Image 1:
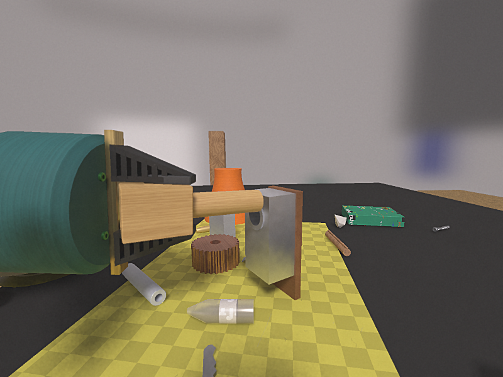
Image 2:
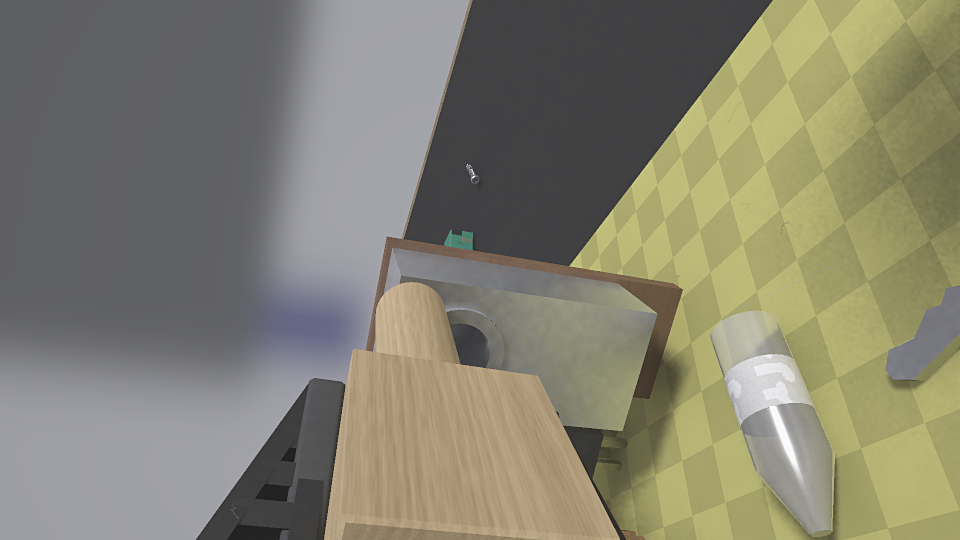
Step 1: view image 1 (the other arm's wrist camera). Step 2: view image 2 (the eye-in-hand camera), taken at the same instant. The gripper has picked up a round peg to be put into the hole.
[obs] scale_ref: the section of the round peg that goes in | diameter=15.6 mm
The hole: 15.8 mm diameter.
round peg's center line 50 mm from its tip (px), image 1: (187, 205)
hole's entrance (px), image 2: (457, 354)
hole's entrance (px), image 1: (254, 215)

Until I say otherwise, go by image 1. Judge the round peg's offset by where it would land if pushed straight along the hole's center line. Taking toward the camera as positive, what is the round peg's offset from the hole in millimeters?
12.9 mm

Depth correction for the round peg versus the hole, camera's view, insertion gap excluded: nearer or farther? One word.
farther
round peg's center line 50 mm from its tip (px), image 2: (428, 440)
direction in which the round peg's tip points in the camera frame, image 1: [0.86, -0.04, 0.50]
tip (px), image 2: (410, 315)

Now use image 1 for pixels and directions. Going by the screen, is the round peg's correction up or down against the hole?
The correction is down on the screen.

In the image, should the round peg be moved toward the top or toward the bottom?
Bottom
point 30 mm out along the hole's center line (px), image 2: (484, 417)
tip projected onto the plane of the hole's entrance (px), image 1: (261, 200)

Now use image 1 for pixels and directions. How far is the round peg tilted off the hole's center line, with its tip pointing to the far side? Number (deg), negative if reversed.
-1

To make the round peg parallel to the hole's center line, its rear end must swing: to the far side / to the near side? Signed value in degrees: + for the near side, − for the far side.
1
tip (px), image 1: (257, 200)
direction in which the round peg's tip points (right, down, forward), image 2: [-0.15, -0.31, 0.94]
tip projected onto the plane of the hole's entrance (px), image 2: (409, 309)

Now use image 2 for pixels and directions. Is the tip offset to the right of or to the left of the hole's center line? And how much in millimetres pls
left, 7.0 mm
